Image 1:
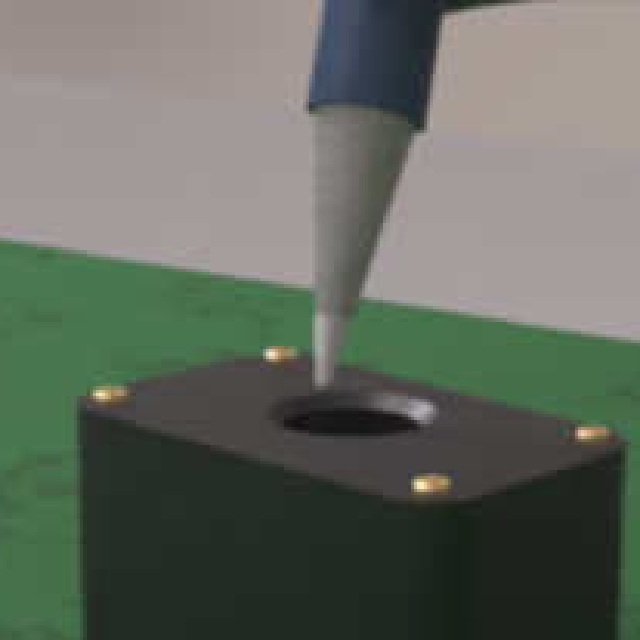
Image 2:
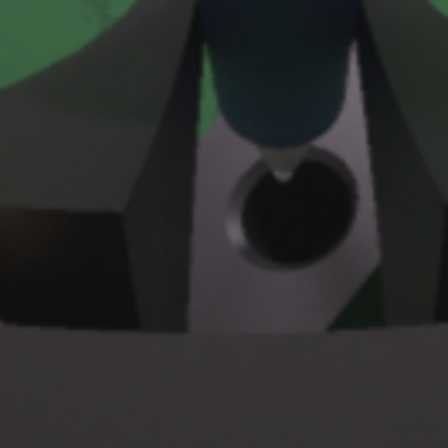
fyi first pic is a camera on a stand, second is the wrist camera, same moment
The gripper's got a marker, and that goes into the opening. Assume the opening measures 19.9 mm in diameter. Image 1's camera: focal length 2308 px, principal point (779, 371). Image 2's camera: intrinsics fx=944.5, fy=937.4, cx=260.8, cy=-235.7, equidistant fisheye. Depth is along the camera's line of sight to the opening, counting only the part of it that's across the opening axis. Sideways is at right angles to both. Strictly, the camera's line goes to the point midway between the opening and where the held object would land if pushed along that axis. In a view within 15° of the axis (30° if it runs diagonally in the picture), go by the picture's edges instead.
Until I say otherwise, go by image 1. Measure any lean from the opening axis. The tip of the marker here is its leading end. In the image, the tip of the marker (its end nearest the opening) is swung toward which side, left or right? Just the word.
left

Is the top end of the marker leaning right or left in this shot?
Right.

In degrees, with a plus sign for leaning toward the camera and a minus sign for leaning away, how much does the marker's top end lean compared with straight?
-20.7°

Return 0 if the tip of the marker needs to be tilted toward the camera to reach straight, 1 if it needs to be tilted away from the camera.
1

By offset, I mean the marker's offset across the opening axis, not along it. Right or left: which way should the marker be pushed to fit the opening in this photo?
It should be pushed to the right.
